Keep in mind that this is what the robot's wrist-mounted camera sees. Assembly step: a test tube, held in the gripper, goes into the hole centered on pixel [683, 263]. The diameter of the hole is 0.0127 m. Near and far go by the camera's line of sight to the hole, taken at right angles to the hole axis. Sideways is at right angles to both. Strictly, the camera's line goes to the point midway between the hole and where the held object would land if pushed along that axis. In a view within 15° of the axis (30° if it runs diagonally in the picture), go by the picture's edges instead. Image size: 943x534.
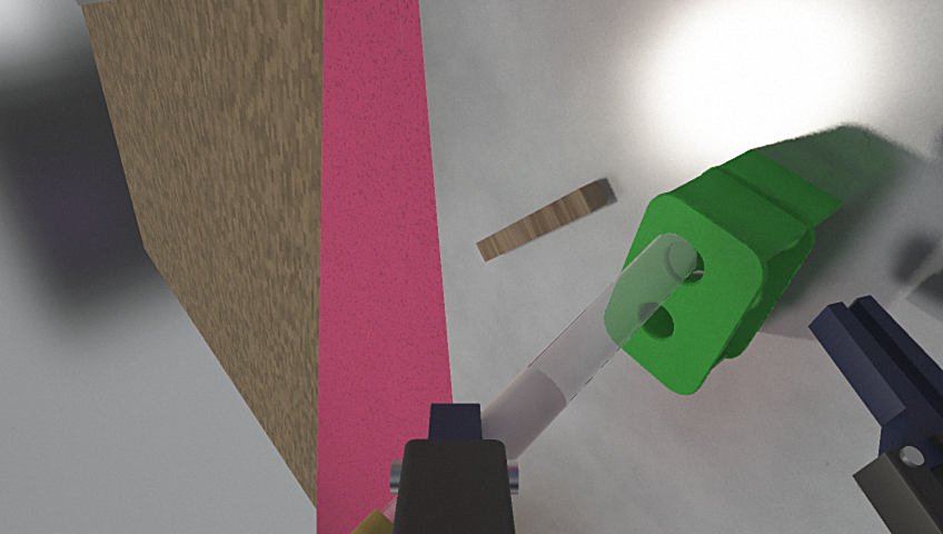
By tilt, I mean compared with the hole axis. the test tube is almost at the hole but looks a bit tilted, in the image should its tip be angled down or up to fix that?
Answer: its tip should be angled down.
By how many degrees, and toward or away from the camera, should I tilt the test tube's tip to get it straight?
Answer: 10 degrees, away from the camera.
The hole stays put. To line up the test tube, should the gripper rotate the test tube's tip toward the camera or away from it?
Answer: Rotate the tip 10° away from the camera.
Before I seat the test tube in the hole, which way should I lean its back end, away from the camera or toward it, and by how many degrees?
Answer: Toward the camera, by 10 degrees.
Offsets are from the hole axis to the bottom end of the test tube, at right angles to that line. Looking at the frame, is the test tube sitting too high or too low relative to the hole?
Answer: Too high
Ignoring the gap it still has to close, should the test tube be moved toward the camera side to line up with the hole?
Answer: No
